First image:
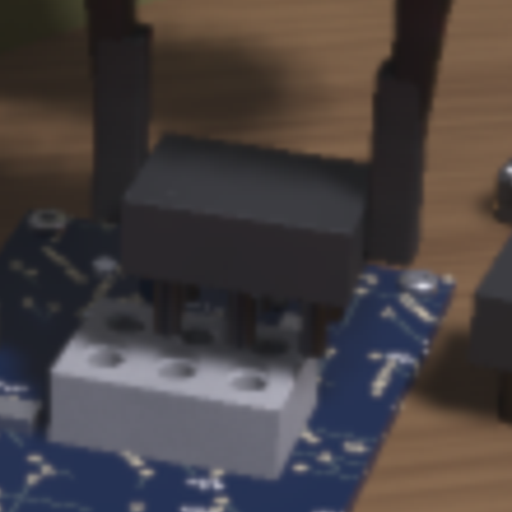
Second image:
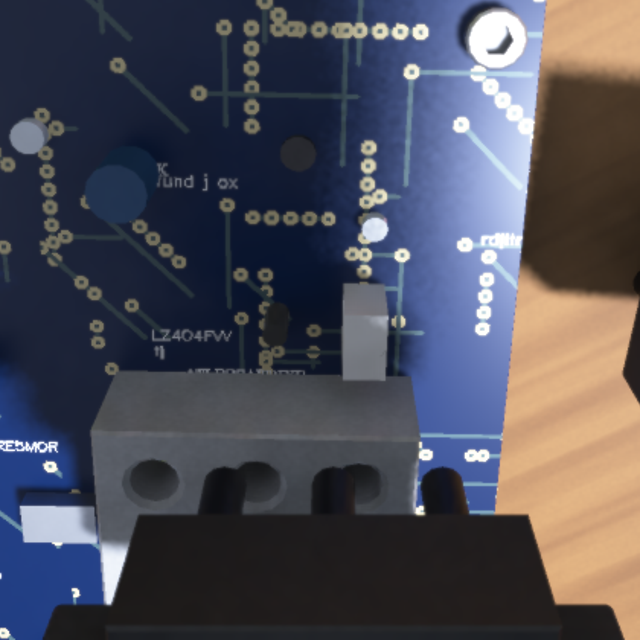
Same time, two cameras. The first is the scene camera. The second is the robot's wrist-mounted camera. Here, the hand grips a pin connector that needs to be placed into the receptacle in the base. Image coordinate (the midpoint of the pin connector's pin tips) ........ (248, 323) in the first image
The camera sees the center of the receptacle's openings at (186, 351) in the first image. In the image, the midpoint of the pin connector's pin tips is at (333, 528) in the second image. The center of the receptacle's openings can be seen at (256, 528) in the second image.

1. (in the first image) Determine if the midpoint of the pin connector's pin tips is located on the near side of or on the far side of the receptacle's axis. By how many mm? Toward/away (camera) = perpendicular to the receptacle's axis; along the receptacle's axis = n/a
far side, 2 mm
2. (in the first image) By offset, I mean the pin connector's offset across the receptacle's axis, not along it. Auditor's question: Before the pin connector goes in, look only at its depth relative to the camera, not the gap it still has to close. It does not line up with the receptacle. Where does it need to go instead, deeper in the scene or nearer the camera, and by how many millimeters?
Nearer the camera, 2 mm
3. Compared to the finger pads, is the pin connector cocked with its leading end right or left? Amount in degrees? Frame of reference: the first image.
0 deg
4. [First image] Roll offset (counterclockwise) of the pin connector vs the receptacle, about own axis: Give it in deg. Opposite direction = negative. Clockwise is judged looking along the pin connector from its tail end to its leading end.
1
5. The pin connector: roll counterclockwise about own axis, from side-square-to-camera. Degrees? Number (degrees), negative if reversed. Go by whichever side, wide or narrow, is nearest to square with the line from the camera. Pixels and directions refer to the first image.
-13
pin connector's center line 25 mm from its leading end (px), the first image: (254, 186)
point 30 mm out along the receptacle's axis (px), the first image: (192, 186)
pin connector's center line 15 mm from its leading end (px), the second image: (333, 637)
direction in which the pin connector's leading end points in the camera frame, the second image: [0.00, -0.33, 0.95]
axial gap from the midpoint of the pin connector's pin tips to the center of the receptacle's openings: 5 mm
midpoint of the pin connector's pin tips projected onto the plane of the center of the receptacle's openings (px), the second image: (333, 501)
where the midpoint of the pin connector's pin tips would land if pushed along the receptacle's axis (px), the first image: (247, 348)
